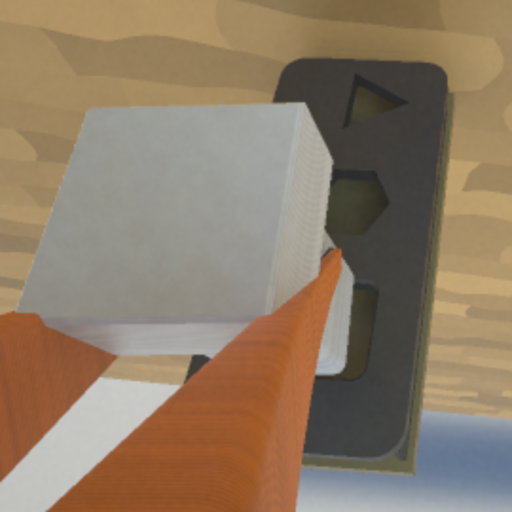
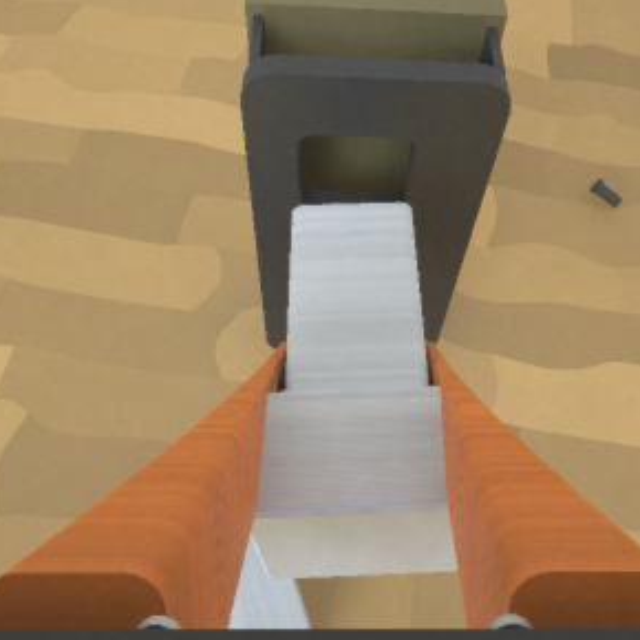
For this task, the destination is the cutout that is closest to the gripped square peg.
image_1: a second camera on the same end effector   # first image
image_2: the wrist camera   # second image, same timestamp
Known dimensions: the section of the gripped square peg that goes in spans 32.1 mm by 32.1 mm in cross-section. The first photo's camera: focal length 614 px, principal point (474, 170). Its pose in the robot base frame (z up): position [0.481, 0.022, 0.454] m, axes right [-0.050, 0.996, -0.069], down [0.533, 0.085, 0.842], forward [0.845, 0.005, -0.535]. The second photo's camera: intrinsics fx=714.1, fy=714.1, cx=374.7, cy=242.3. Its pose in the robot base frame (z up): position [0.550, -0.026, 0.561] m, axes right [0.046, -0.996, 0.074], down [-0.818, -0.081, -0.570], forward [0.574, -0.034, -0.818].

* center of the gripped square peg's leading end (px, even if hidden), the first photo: (298, 320)
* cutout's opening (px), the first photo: (322, 326)
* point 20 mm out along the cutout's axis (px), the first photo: (309, 306)
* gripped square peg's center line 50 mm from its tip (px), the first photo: (236, 264)
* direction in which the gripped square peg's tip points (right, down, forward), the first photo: [0.04, 0.48, 0.88]
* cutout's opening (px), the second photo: (354, 176)
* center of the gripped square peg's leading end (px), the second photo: (353, 239)
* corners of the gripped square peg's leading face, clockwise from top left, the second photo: (295, 205), (408, 202), (404, 269), (303, 272)
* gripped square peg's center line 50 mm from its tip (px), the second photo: (357, 401)
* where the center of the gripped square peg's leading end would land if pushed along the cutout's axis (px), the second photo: (352, 158)
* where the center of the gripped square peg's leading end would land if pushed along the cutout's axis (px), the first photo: (320, 349)
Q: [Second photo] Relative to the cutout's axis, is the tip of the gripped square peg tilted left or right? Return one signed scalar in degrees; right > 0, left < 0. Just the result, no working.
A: -1
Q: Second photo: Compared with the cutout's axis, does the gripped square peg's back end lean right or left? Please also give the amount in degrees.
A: right, 1 degree
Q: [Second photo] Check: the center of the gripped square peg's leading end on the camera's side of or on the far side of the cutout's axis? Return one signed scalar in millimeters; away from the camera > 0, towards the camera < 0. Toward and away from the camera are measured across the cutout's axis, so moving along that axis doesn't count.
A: -8.4
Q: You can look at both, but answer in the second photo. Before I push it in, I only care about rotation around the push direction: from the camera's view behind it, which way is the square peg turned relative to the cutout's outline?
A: Counterclockwise
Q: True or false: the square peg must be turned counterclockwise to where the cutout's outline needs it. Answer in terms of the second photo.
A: False
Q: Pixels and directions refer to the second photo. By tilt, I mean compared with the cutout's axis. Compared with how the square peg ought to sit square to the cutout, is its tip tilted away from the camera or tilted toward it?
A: Away from the camera
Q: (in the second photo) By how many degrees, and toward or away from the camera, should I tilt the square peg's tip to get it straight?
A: 4 degrees, toward the camera.
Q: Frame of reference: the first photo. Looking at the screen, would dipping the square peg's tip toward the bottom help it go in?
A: Yes
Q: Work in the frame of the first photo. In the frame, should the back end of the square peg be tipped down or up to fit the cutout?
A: up
